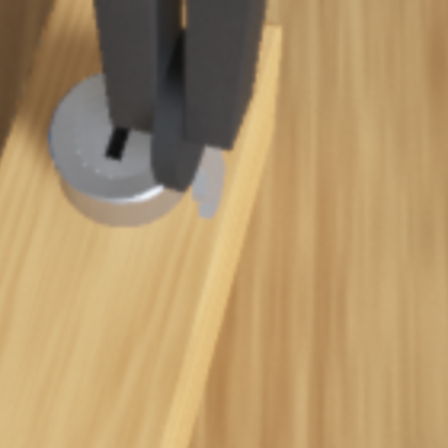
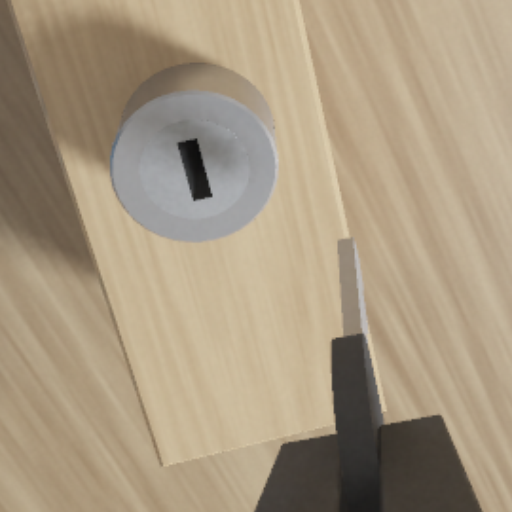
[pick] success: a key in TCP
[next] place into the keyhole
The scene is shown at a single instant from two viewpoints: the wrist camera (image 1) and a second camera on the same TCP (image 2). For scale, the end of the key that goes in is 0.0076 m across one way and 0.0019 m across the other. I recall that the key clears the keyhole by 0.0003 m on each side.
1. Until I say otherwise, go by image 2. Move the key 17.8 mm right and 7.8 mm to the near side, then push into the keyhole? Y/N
No. That move goes the wrong way. Tilt the key's back end 4 deg right and 2 deg to the near side, pivoting on its tip. Shift the key 17.8 mm left and 7.8 mm to the near side. Then guide it straight in.
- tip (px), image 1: (213, 200)
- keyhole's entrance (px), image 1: (120, 133)
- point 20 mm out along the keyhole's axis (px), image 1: (111, 76)
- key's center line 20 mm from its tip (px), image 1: (198, 146)
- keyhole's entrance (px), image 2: (195, 170)
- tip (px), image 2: (349, 252)
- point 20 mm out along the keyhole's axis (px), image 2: (187, 248)
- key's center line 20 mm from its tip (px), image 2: (359, 360)
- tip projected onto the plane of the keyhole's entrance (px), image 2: (339, 211)
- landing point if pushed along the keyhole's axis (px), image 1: (213, 226)
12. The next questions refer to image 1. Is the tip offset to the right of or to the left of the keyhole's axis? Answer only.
right
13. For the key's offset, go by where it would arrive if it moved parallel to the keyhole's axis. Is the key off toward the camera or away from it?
toward
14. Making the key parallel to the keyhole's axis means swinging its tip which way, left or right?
left
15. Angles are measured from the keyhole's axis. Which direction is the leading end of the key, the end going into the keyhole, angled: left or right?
right
